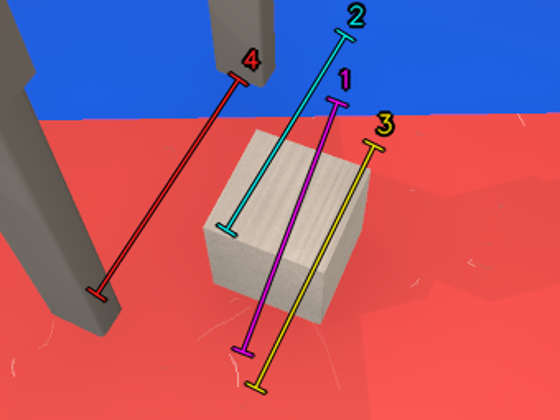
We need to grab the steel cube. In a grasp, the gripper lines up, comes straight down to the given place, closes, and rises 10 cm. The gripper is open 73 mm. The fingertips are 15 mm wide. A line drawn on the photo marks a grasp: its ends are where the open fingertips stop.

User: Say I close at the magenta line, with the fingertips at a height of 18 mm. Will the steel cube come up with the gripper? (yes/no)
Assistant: yes
